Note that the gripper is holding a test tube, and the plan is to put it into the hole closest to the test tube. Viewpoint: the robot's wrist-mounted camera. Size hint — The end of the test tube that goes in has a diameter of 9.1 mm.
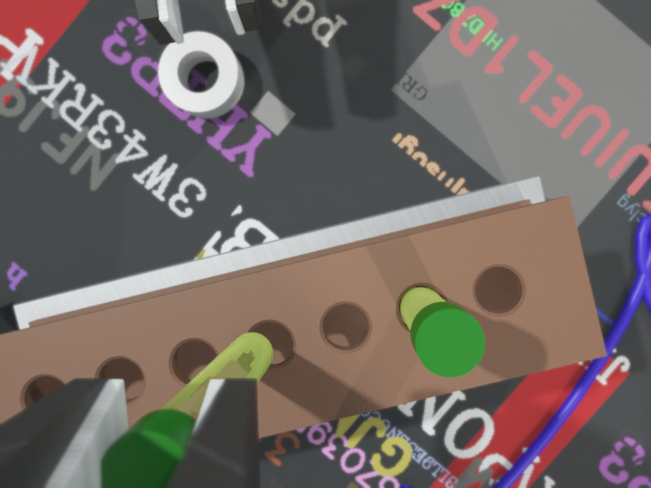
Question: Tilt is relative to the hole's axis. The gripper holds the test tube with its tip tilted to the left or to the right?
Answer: The tip is tilted to the right.
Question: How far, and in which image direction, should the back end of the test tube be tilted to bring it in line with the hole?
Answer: 2° to the right
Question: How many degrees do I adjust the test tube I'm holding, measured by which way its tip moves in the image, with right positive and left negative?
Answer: -2°
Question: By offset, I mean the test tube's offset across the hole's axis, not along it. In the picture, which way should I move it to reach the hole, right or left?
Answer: right
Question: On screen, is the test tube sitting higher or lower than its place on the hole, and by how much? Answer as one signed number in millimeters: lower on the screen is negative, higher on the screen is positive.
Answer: -1 mm
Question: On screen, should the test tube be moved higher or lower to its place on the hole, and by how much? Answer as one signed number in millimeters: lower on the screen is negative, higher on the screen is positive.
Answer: +1 mm
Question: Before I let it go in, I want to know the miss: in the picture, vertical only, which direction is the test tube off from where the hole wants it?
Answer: Down
